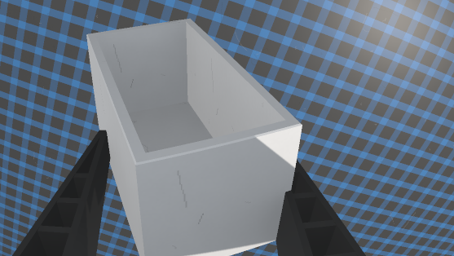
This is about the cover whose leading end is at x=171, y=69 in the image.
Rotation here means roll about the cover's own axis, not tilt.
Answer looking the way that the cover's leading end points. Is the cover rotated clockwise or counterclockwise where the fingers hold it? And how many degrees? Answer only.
clockwise, 18.5 degrees
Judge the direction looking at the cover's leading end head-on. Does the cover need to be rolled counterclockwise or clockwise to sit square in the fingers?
clockwise
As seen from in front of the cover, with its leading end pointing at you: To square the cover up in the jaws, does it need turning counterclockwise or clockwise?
clockwise
